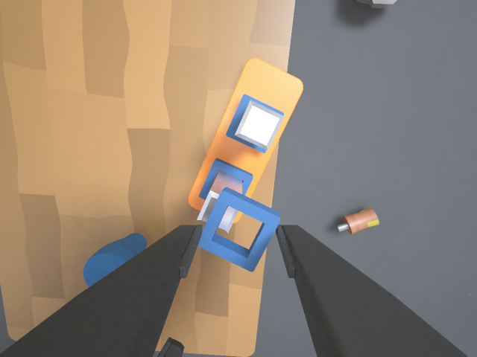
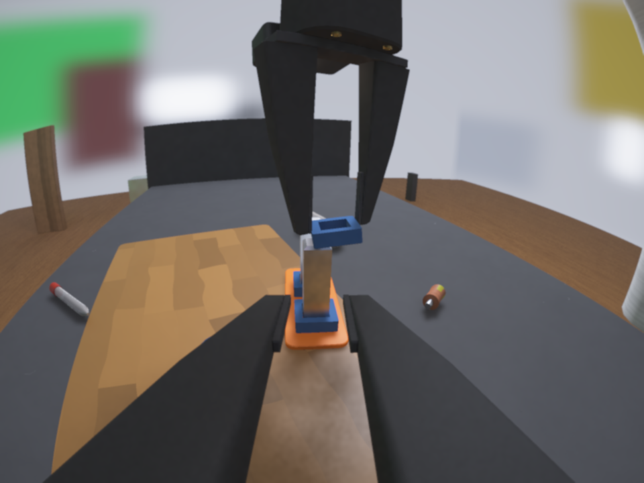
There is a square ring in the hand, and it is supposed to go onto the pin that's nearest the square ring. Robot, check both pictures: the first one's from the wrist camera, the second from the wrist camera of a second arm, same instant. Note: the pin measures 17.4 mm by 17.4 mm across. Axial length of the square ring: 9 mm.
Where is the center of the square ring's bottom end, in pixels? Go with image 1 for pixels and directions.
[239, 225]

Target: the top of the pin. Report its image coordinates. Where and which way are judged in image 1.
[218, 213]

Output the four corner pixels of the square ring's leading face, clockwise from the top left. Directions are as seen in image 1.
[225, 185], [280, 212], [253, 263], [201, 237]

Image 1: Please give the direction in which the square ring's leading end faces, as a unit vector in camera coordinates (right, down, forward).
[0.09, -0.15, 0.98]

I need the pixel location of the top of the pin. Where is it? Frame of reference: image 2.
[316, 241]

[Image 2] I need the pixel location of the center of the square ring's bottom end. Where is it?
[335, 238]

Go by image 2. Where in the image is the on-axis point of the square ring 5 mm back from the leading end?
[334, 230]

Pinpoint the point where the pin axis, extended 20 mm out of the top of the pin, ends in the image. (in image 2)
[317, 211]

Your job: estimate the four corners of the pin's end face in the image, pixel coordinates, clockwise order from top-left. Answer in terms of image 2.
[305, 238], [326, 238], [328, 245], [306, 246]

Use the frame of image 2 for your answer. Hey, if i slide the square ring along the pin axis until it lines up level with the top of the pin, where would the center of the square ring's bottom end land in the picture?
[335, 241]

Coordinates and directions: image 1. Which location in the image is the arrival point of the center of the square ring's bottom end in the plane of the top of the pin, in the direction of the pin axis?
[239, 223]

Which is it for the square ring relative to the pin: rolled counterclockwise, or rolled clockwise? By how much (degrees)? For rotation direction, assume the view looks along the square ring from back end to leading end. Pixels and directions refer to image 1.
0 degrees

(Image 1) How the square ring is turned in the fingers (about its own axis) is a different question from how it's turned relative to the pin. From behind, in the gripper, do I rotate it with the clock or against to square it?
against

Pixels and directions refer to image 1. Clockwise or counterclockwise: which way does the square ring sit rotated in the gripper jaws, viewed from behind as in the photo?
Clockwise

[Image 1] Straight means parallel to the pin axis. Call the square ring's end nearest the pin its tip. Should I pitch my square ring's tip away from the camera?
No.

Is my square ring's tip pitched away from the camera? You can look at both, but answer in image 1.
Yes.

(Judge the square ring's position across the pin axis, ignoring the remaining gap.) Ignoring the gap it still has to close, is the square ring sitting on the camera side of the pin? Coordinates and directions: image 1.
No

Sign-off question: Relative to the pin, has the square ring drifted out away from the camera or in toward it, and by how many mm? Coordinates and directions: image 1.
Out away from the camera, 3.5 mm

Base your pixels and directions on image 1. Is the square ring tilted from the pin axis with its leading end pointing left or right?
right

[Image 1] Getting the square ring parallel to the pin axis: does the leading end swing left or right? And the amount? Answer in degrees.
left, 6 degrees

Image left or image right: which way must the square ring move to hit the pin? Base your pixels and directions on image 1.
Image left

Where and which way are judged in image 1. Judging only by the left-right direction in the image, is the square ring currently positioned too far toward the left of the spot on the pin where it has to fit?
No

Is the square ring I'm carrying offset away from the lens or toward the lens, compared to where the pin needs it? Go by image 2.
It's offset away from the lens.

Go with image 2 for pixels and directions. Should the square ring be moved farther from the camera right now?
No
